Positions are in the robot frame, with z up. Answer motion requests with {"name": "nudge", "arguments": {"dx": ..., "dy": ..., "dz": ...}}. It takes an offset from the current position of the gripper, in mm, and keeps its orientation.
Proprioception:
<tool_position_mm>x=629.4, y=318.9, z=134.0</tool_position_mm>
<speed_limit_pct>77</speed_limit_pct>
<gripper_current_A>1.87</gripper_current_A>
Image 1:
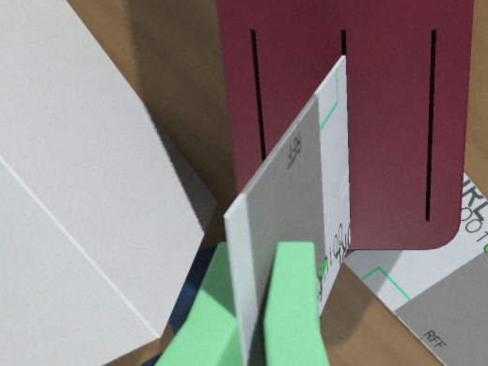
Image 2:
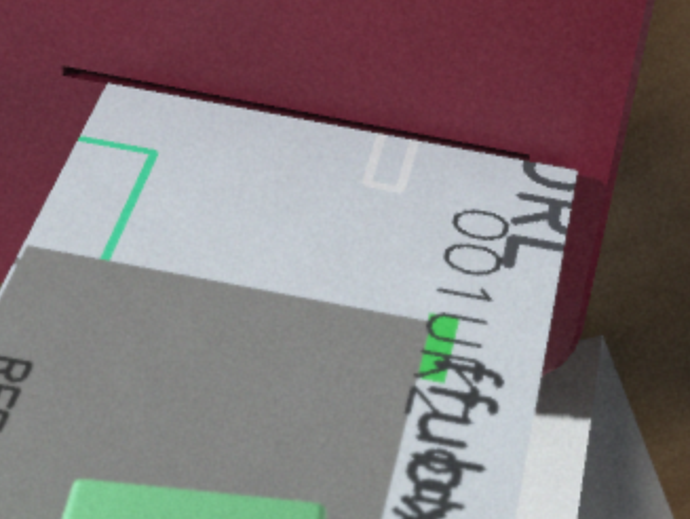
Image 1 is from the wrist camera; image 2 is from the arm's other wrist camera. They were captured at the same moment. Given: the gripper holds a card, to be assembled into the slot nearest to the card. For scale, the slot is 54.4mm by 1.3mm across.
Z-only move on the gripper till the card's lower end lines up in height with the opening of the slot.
{"name": "nudge", "arguments": {"dx": 0.0, "dy": 0.0, "dz": -1.5}}
